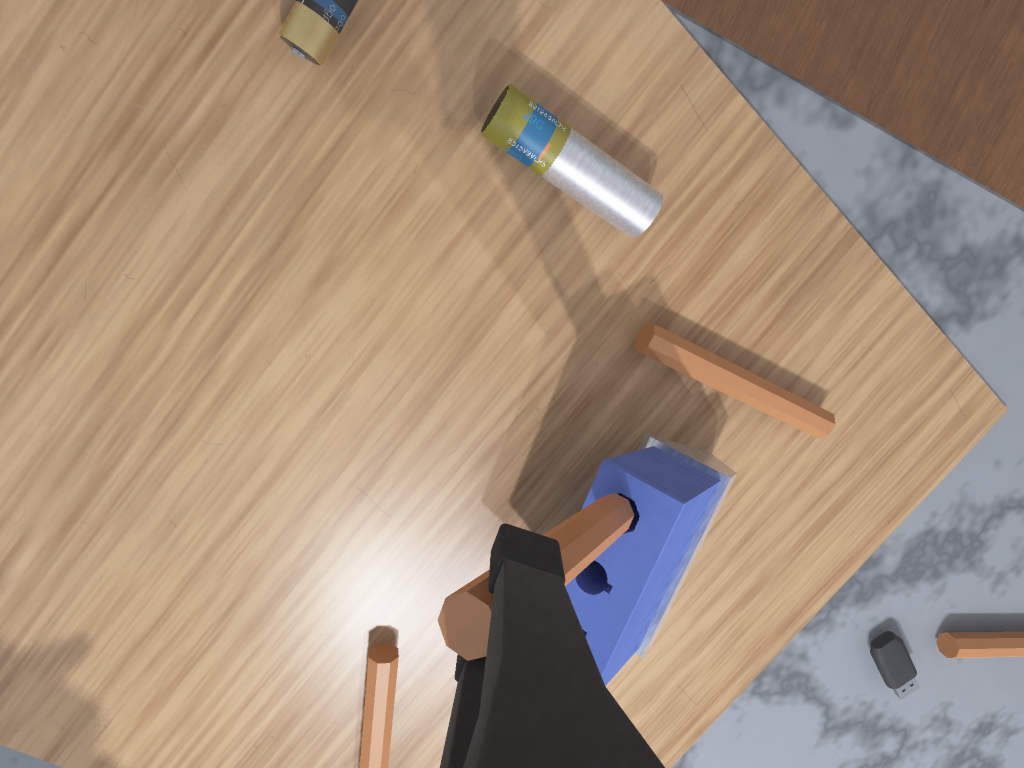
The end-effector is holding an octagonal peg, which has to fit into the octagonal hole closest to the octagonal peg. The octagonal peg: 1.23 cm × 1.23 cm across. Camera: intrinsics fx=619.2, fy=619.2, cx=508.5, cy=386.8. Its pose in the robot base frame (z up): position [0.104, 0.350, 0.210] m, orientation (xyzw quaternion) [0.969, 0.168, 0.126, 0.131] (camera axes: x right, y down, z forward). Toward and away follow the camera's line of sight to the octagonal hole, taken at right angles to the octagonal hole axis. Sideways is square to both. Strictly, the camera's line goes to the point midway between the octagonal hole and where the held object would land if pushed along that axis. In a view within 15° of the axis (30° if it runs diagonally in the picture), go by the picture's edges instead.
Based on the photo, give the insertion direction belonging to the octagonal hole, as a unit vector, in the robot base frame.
[0.71, 0.00, -0.71]

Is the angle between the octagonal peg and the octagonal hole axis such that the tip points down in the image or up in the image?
up

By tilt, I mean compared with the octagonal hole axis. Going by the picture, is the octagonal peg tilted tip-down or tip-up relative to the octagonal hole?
tip-up

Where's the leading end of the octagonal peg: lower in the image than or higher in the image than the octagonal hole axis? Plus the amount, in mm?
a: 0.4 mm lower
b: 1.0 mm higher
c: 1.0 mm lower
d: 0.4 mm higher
b

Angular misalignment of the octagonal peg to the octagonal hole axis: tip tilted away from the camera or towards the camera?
away

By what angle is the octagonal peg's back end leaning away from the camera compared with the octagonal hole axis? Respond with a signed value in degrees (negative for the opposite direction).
-2

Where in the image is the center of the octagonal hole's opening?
[619, 513]

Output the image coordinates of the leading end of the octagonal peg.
[614, 512]

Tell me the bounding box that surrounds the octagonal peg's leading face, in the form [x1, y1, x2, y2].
[595, 493, 633, 532]

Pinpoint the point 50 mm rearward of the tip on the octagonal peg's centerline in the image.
[557, 556]

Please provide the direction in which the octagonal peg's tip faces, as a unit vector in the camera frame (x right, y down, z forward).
[0.44, -0.04, 0.90]

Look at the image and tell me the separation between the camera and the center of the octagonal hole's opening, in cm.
21.1 cm

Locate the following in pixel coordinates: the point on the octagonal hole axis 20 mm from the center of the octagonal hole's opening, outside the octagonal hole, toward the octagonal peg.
[596, 525]

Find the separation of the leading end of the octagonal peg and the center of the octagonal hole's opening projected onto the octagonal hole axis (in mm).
2.1 mm

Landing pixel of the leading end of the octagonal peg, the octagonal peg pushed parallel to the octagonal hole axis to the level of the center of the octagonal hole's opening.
[616, 511]

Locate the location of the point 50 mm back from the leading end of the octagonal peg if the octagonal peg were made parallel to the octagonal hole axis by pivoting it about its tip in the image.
[544, 547]
